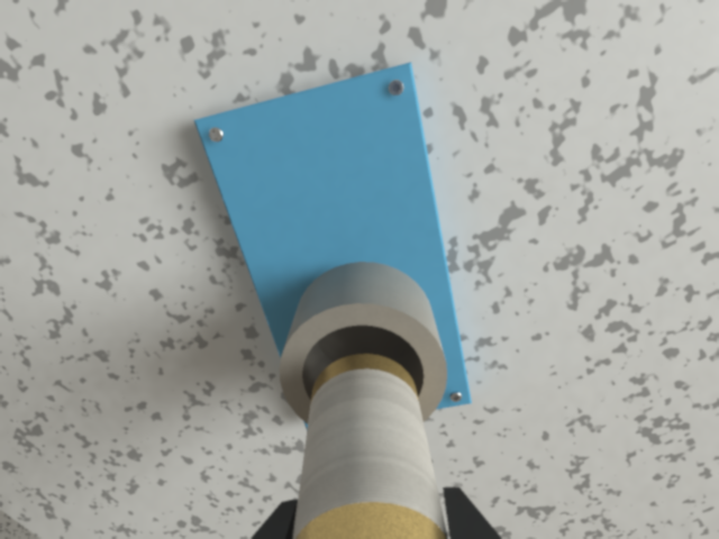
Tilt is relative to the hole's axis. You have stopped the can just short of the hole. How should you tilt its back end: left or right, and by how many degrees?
Left, 2.2°

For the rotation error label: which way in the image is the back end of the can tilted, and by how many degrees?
Right, 2.2°

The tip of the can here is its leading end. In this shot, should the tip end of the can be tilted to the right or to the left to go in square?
It should be tilted to the right.

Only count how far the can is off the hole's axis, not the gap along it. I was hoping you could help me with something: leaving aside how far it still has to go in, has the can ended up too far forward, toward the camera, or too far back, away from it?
back

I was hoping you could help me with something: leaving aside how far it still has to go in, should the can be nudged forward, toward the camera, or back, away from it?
forward
